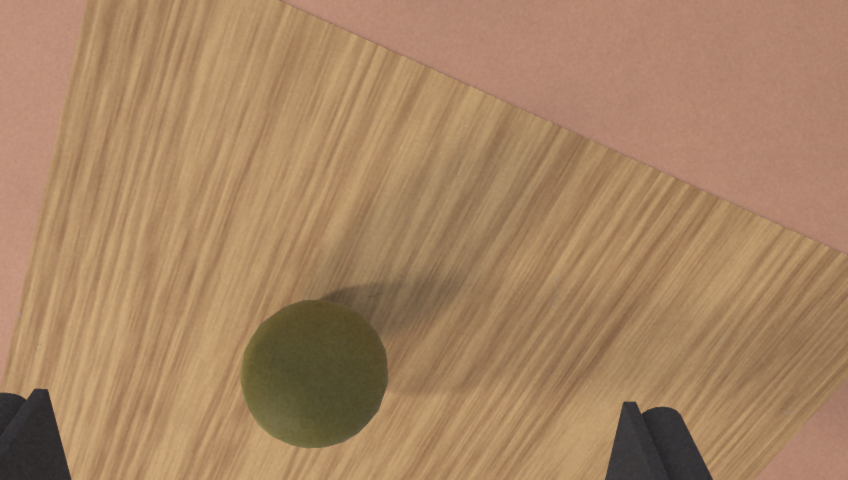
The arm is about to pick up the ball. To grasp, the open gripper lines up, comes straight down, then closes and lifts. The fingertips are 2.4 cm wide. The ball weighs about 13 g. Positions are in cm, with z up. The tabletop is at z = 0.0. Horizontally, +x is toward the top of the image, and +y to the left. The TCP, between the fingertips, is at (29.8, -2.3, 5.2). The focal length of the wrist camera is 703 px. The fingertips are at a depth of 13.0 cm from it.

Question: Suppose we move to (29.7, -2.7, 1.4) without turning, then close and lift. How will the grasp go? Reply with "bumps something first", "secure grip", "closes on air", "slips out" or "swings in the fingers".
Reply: secure grip

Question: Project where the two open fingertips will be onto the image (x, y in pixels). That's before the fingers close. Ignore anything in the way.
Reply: (148, 322) and (581, 334)

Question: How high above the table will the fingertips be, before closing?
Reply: 1.4 cm
